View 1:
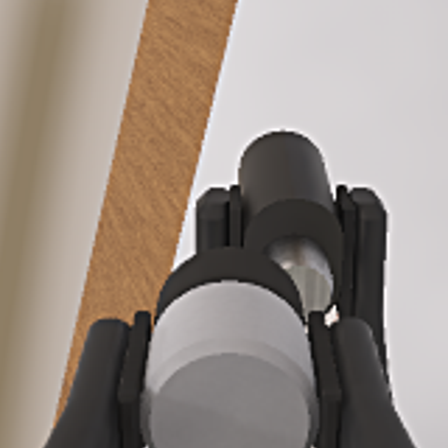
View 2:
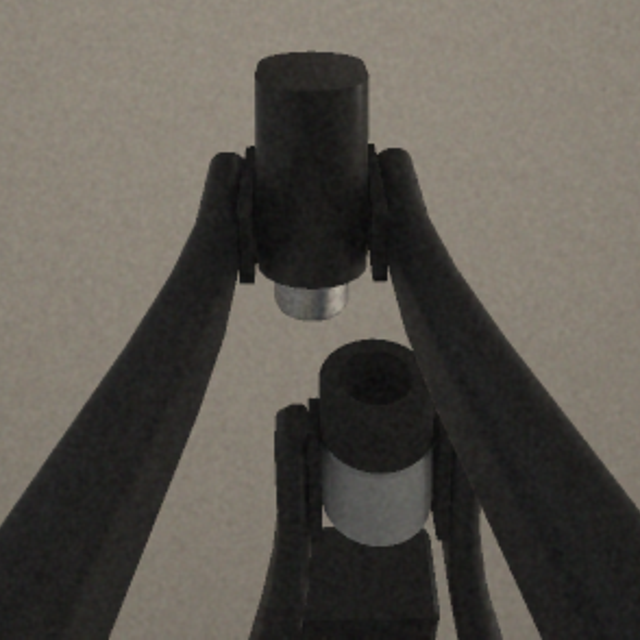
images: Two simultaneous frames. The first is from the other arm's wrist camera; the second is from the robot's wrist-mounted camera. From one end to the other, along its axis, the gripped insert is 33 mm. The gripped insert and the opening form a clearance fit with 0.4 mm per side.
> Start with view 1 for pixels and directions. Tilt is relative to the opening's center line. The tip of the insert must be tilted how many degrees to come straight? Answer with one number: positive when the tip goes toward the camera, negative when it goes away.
+7°

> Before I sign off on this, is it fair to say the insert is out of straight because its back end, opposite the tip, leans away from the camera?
No

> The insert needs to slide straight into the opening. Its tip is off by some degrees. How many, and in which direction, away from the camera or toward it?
7 degrees, away from the camera.

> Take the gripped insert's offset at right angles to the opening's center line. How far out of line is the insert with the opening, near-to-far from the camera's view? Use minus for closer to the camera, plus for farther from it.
+7 mm

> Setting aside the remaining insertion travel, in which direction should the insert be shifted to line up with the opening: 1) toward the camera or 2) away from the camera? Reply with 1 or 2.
1

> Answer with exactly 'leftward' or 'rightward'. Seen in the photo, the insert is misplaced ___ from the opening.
rightward

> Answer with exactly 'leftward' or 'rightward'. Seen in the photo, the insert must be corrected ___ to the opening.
leftward

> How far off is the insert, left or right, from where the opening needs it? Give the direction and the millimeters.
9 mm right
